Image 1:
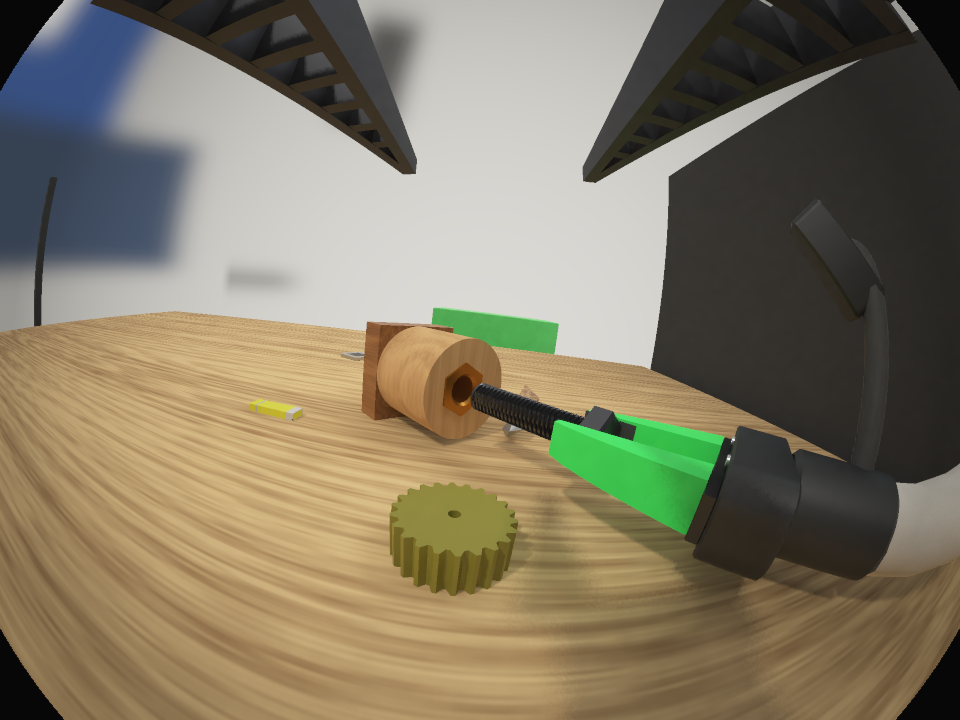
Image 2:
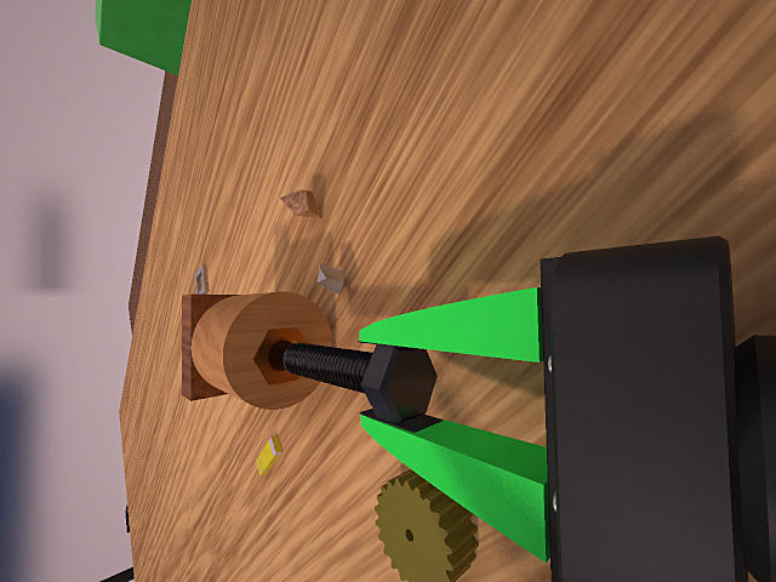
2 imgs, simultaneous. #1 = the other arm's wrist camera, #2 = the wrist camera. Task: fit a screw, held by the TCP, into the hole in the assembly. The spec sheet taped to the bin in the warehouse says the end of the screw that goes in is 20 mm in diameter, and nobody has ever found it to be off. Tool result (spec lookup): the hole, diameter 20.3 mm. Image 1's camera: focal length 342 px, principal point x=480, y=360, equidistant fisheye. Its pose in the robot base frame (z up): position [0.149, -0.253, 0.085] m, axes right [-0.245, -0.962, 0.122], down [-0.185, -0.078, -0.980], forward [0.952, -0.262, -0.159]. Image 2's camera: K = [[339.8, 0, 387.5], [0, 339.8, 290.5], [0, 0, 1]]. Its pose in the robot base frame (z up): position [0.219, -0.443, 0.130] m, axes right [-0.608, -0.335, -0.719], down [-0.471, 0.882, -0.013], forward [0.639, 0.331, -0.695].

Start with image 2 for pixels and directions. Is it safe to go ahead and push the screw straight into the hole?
Yes. It's lined up and straight, so push it straight in.
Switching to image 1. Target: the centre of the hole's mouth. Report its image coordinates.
x=464, y=390
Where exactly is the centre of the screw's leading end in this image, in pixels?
x=480, y=396
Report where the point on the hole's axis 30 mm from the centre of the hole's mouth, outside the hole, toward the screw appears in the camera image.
x=494, y=401
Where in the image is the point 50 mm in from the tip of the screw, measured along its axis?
x=538, y=418
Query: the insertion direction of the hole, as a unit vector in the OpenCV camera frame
[-0.70, -0.20, 0.69]
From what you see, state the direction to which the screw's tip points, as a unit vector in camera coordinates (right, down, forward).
[-0.70, -0.20, 0.69]
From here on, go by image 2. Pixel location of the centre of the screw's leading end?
x=296, y=358
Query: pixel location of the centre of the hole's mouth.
x=284, y=355
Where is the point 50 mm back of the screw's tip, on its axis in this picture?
x=345, y=368
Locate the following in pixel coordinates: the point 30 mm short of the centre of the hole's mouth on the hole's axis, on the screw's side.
x=308, y=360
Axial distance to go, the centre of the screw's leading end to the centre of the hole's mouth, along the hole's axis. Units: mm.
16.4 mm
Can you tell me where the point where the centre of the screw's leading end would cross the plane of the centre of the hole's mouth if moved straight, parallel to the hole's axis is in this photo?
x=284, y=355
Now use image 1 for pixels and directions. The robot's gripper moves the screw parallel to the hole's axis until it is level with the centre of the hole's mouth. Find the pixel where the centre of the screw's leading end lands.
x=464, y=390
